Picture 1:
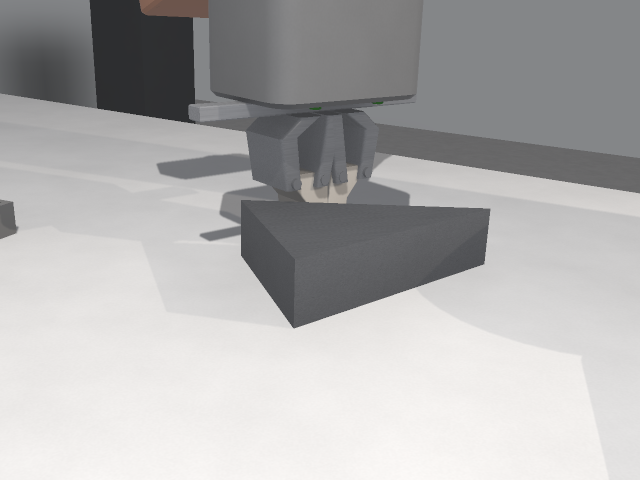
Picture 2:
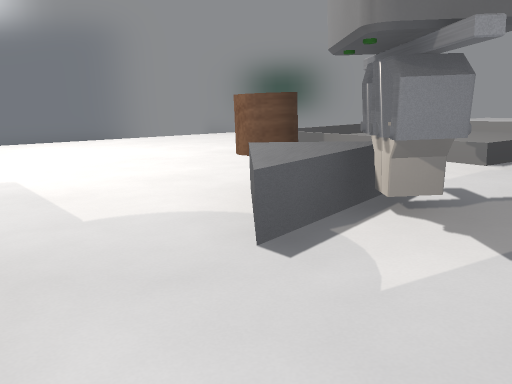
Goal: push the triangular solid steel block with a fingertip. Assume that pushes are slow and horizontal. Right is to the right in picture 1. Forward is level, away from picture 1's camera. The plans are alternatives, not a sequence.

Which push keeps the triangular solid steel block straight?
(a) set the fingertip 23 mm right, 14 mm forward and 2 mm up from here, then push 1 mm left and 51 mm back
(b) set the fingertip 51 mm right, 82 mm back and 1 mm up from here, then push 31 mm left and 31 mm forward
(b)
